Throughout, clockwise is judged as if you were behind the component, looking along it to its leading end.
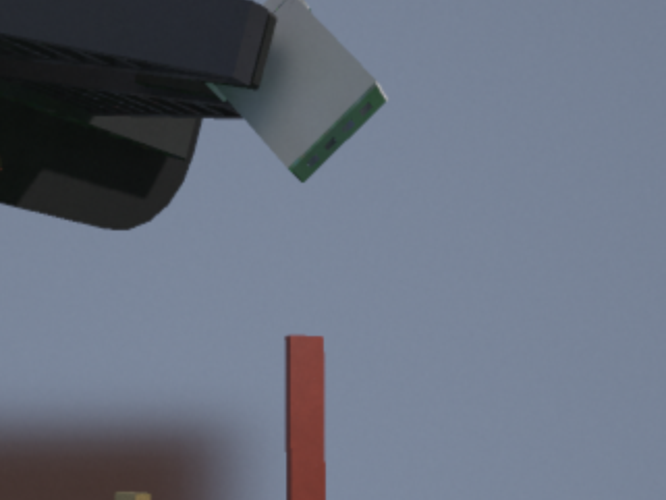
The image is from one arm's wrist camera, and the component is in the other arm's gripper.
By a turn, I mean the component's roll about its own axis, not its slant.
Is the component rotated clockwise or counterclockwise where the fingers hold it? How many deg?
counterclockwise, 14°

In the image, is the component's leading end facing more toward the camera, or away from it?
toward
